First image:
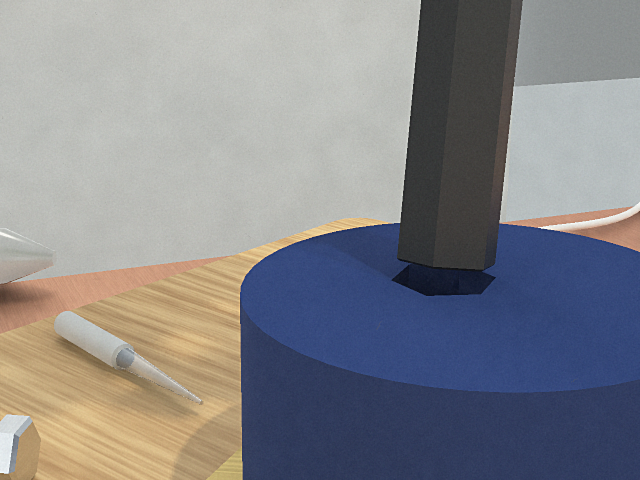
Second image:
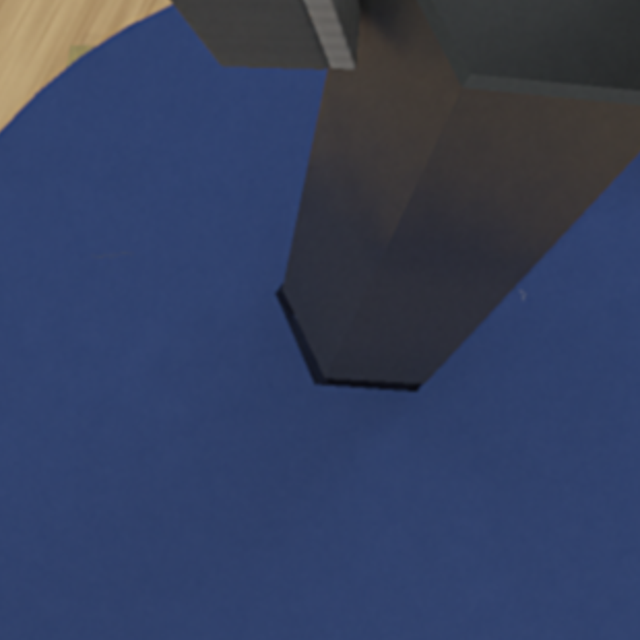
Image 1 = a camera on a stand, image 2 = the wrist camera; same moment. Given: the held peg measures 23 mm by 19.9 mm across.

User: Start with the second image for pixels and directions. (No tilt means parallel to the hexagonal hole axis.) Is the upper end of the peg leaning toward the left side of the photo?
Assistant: No

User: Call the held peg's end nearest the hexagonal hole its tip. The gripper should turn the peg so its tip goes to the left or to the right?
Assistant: So the tip goes to the right.

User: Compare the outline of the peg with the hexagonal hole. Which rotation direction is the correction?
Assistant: Clockwise

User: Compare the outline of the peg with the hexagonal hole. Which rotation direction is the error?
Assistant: Counterclockwise

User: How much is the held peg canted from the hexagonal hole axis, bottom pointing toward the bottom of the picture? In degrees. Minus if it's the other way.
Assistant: 0

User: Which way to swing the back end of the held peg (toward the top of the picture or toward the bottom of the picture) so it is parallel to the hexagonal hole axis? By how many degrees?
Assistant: 0 degrees
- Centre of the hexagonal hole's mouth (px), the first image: (443, 278)
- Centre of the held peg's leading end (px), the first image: (446, 263)
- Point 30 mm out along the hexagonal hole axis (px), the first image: (449, 149)
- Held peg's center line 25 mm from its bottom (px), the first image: (457, 153)
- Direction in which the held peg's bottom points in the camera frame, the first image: [-0.08, 0.99, 0.13]
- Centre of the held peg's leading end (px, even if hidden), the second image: (381, 296)
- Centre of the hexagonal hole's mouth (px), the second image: (375, 300)
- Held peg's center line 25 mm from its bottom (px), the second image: (405, 249)
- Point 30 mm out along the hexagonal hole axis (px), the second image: (345, 241)
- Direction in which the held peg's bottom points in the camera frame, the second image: [-0.22, 0.32, 0.92]
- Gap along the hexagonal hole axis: 3 mm
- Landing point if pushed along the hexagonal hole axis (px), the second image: (383, 301)
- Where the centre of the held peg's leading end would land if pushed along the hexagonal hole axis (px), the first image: (445, 277)
